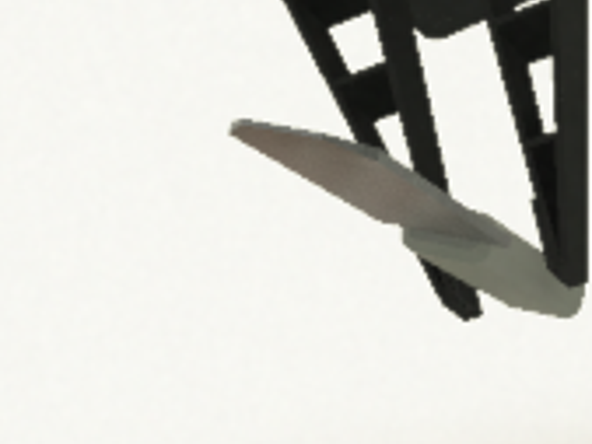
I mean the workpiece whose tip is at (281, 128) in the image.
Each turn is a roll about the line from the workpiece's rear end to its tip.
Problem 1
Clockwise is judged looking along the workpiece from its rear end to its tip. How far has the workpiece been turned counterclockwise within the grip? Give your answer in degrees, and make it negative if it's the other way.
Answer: 30

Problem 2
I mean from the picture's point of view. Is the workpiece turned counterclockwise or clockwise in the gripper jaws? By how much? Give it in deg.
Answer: 30° clockwise

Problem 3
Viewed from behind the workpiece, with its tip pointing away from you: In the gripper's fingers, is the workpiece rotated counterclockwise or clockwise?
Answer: Counterclockwise

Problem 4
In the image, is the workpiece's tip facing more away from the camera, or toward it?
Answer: Toward

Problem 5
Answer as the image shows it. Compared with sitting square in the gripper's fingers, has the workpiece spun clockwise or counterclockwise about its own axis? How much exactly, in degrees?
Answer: 30° clockwise
